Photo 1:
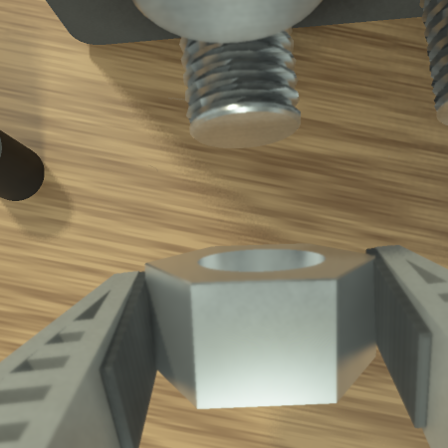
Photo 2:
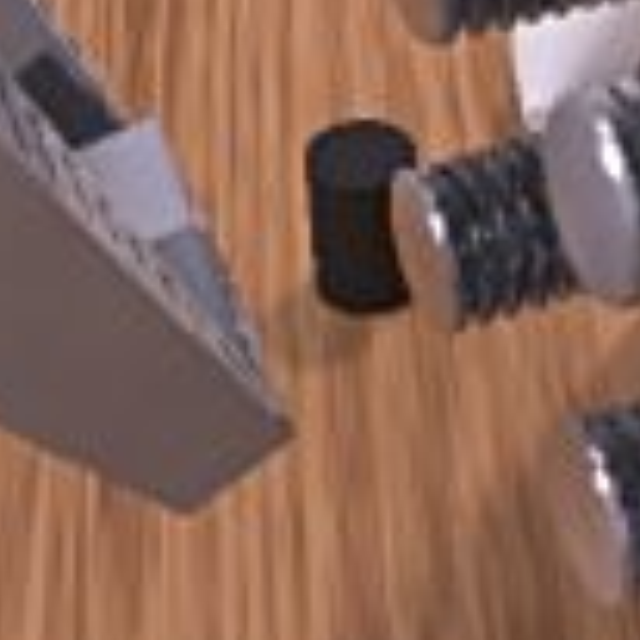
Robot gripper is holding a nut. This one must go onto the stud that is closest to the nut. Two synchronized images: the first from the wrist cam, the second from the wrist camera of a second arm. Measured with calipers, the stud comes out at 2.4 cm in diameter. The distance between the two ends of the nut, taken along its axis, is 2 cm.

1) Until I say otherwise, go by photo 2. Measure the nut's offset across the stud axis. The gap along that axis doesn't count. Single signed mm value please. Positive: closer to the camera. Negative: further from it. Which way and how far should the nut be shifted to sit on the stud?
-4

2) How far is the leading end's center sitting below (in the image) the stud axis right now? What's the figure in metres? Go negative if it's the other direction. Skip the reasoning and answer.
-0.004

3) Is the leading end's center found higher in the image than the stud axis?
yes

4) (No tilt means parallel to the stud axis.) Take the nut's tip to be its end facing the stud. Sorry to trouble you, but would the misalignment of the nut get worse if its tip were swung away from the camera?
No

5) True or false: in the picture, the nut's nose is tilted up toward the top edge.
True

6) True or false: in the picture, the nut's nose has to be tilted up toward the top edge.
False

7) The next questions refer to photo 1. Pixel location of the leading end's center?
(261, 259)

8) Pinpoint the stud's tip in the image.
(246, 131)

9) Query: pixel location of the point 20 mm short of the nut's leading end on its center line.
(264, 358)

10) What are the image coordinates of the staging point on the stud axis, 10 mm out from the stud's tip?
(250, 178)

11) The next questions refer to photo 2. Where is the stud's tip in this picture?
(419, 254)

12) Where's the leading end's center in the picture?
(224, 275)

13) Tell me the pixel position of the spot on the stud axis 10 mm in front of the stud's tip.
(349, 274)

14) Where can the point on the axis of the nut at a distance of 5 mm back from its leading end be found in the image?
(189, 290)

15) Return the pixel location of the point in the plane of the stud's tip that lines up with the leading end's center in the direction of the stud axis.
(419, 222)

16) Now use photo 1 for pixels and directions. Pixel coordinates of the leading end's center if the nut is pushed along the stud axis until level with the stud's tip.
(247, 121)

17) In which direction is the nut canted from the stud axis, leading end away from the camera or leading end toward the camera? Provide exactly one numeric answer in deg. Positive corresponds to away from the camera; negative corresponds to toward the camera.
-14.6
